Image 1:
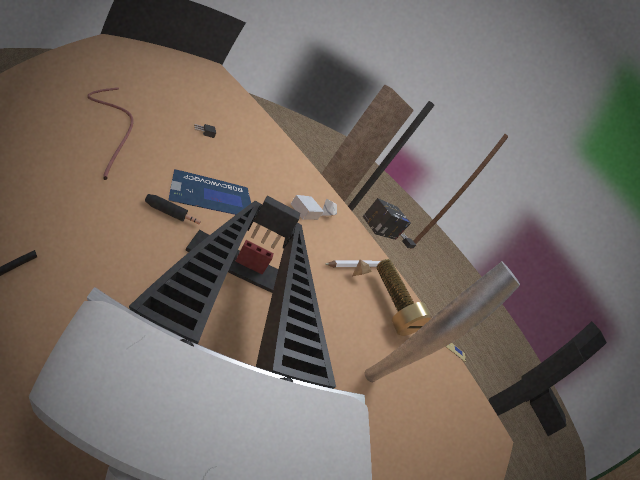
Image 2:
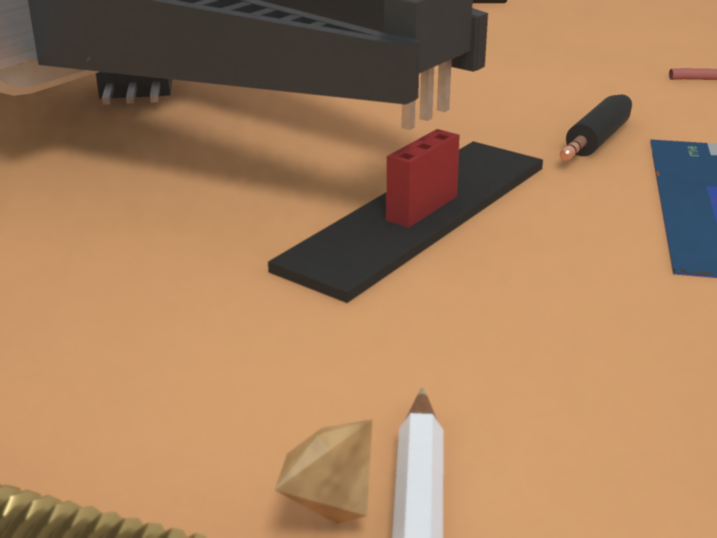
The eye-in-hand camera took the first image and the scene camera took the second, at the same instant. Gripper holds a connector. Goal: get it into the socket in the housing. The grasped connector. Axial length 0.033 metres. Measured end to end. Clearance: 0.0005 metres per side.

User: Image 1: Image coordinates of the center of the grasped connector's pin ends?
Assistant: (262, 242)

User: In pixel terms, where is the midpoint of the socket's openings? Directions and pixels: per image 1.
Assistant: (258, 249)

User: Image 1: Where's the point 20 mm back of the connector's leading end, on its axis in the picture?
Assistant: (274, 221)

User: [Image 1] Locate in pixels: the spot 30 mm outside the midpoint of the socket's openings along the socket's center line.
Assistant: (276, 218)

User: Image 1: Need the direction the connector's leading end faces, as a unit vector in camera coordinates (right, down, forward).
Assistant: [-0.52, 0.69, 0.50]

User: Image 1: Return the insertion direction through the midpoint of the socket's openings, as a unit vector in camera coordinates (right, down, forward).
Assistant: [-0.53, 0.69, 0.49]

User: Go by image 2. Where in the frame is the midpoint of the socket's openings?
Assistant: (424, 145)

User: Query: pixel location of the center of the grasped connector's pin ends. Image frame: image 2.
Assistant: (425, 118)

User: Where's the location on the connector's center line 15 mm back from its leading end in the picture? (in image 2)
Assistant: (427, 61)

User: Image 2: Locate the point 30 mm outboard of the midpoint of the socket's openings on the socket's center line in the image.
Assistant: (427, 29)

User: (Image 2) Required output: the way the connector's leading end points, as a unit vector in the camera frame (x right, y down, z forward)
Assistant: [0.00, 0.87, 0.49]

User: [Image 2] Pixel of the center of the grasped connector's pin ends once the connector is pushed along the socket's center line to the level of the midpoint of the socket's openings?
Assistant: (425, 144)

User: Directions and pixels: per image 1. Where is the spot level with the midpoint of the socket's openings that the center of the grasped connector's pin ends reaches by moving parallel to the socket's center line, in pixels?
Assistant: (258, 249)

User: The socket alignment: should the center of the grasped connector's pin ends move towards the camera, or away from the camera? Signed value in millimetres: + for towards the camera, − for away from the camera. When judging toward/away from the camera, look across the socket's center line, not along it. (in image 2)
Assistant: 0

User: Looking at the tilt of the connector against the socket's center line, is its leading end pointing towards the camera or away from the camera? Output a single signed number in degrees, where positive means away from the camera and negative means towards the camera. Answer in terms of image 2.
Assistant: -0.4
